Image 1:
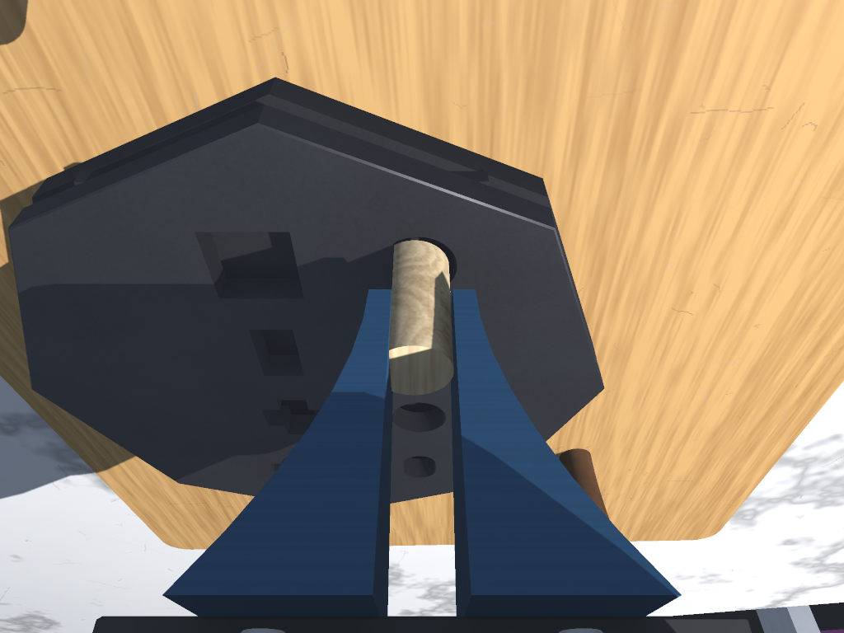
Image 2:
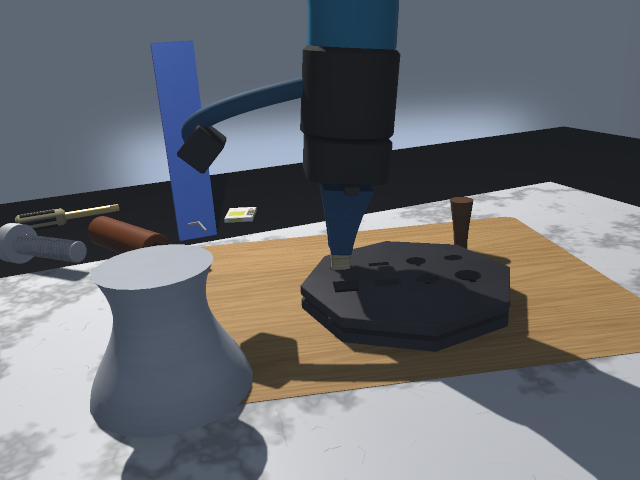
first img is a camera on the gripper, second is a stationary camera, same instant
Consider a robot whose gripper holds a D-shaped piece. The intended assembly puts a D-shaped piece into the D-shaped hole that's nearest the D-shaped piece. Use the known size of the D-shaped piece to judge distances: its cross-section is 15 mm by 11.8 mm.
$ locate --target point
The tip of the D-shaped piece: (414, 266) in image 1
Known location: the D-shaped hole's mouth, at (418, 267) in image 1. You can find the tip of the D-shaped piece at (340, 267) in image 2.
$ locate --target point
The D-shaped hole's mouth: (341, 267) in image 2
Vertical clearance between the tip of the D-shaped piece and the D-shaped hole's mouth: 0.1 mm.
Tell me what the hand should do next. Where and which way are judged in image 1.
It's lined up and straight, so push it straight in.
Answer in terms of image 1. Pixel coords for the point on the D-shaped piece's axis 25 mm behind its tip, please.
(413, 356)
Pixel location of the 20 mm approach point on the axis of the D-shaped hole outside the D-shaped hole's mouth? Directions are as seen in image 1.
(417, 336)
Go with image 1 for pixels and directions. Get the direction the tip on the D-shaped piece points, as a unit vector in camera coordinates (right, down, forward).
[0.00, -0.73, 0.68]
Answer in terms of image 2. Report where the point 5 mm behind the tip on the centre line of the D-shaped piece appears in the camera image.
(340, 261)
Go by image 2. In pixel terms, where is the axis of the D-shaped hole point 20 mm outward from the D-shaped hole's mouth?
(339, 243)
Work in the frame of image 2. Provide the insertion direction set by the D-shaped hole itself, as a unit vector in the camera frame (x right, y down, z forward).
[0.06, 0.94, 0.33]
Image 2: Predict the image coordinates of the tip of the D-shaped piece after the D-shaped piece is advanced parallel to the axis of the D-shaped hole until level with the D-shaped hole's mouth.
(340, 267)
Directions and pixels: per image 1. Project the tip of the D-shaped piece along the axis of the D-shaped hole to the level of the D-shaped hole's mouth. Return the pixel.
(414, 266)
